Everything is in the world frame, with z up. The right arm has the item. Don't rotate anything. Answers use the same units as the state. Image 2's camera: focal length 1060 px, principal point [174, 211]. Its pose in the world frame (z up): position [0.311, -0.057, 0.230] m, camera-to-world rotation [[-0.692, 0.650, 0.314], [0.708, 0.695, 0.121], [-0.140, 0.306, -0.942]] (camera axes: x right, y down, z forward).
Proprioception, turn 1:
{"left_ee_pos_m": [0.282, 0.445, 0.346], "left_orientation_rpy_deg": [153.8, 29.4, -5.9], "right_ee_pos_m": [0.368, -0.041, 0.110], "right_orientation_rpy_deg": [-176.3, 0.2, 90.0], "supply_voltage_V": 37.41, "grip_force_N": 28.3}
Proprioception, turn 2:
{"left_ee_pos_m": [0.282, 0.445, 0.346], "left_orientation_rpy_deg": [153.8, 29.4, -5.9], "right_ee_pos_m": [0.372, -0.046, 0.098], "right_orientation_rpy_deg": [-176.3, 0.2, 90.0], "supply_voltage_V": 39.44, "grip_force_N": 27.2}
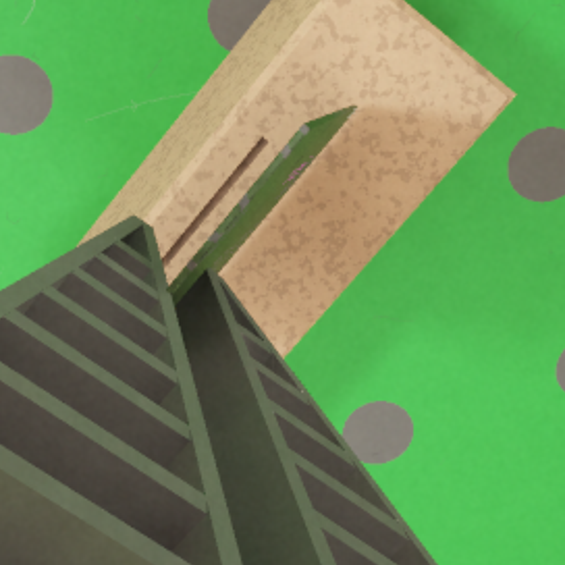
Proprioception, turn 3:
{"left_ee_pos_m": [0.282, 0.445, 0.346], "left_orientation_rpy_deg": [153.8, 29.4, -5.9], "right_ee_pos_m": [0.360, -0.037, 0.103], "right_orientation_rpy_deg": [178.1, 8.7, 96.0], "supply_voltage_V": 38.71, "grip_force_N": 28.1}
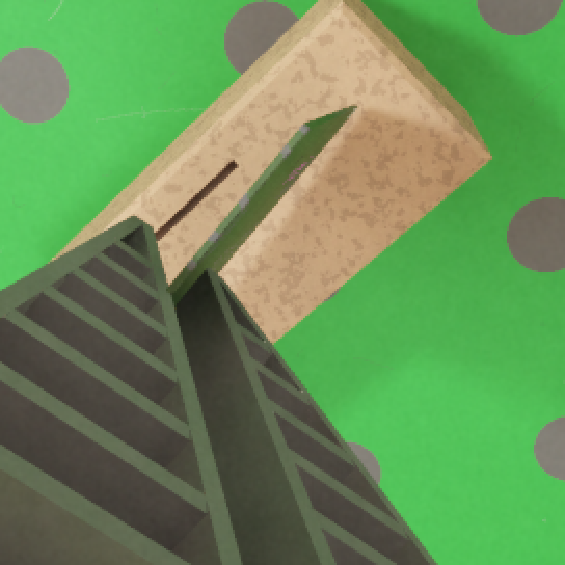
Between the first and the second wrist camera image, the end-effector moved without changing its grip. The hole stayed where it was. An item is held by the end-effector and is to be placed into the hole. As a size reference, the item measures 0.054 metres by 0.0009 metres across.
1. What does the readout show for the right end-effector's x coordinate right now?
0.360
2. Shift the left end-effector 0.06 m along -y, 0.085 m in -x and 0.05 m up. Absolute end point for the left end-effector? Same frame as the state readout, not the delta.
[0.197, 0.385, 0.396]
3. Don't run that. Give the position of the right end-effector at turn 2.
[0.372, -0.046, 0.098]
